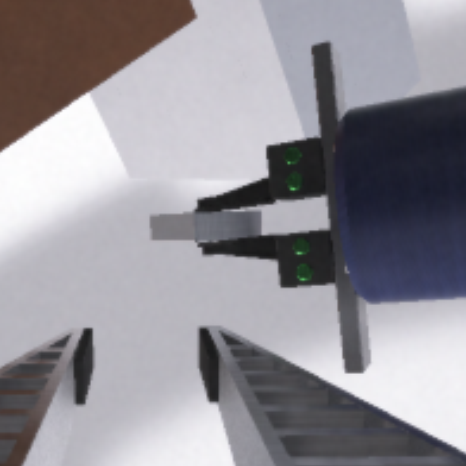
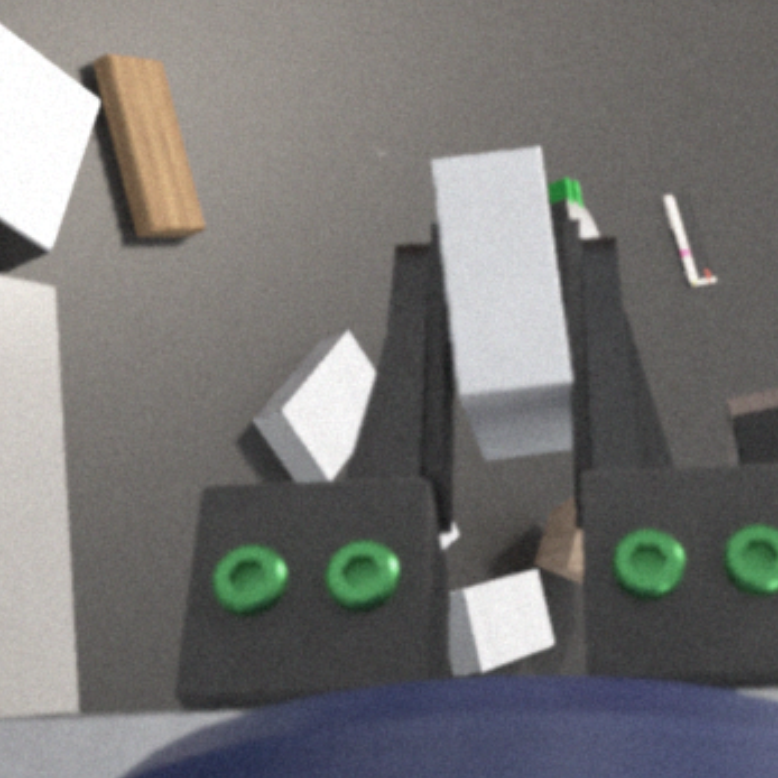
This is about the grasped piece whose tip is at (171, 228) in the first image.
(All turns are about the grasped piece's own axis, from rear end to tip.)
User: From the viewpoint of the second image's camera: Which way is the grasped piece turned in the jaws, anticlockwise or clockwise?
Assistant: Anticlockwise

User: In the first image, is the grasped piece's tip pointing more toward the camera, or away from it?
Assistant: Toward

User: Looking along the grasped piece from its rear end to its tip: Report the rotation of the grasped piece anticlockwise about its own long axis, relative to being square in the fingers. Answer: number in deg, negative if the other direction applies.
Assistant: +5

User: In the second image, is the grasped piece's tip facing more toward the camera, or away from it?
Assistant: Away
